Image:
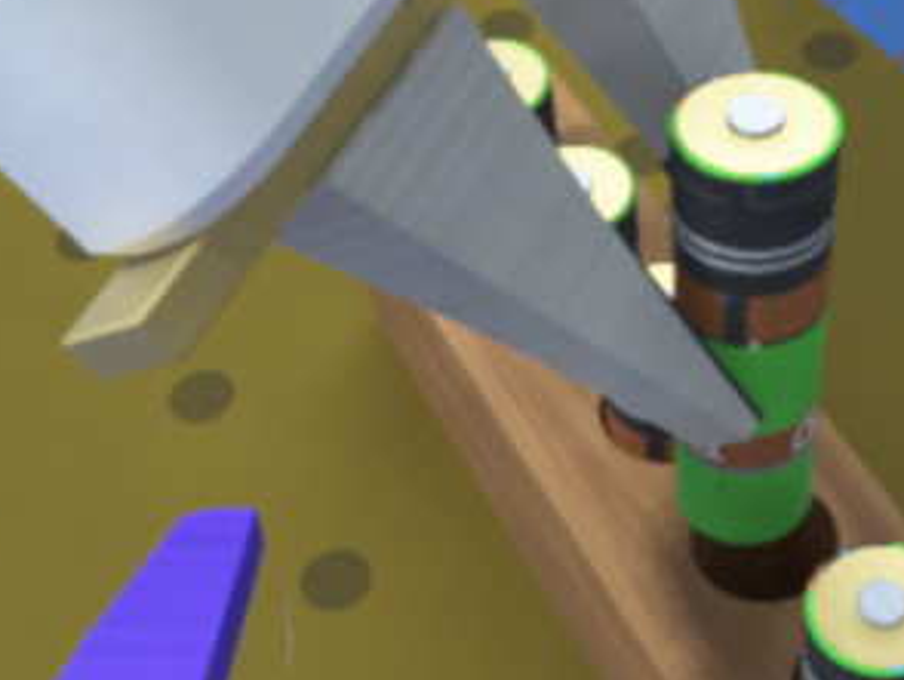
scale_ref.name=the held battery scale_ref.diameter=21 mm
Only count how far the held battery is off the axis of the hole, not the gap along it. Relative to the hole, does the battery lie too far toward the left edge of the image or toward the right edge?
It lies too far toward the left edge.
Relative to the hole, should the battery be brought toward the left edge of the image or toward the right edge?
It should be brought toward the right edge.
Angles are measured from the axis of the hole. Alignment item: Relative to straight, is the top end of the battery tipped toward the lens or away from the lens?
The top end is tipped 5° away from the lens.
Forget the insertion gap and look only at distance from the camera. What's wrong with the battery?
Too far from the camera.
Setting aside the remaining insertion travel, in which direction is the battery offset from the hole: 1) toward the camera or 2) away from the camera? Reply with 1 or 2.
2
